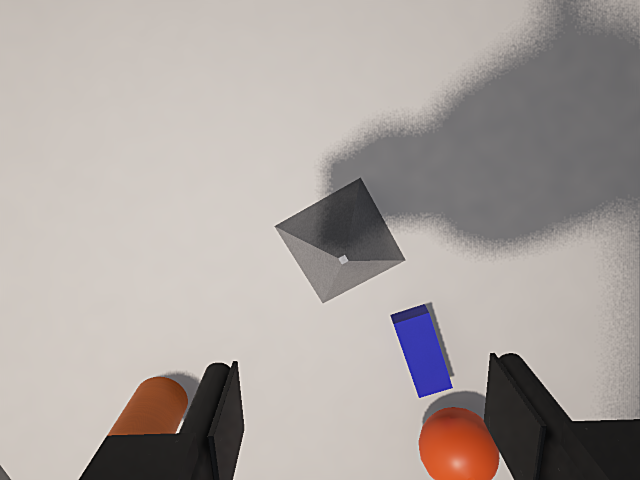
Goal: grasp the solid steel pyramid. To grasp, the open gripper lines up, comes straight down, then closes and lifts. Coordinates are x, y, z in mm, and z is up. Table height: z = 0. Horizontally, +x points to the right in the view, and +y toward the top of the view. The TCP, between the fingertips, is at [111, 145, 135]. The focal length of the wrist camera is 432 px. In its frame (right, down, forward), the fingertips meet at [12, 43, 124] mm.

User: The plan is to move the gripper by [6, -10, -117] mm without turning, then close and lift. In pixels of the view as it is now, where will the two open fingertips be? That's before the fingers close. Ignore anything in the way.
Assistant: [290, 275] and [417, 271]

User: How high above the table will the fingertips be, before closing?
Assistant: 18 mm

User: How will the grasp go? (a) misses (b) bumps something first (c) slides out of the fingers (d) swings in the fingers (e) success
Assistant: c

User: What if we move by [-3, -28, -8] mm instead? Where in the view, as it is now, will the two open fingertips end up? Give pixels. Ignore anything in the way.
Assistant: [240, 454] and [457, 447]

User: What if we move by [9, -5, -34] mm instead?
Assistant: [282, 345] and [474, 339]

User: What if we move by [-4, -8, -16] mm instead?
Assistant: [239, 385] and [453, 378]

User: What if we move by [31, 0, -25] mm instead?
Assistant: [345, 347] and [550, 341]

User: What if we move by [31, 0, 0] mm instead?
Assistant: [350, 395] and [595, 387]

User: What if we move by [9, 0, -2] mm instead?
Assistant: [273, 390] and [514, 382]

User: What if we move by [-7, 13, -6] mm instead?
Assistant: [219, 344] and [461, 337]
